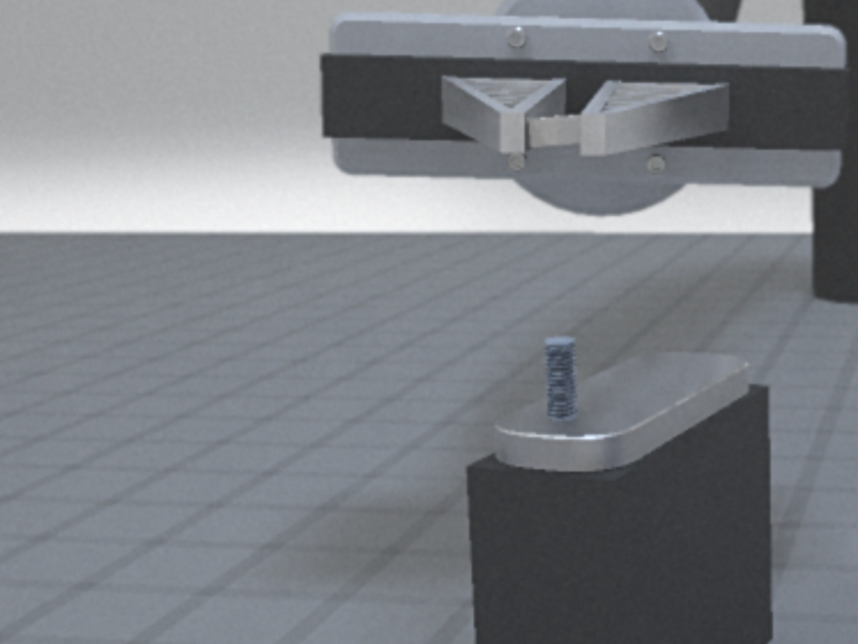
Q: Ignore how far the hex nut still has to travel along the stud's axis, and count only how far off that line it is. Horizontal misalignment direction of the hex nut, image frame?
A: right
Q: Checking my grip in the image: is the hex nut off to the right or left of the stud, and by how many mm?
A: Right, 0.9 mm
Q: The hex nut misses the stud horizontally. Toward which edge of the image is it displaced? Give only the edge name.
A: right
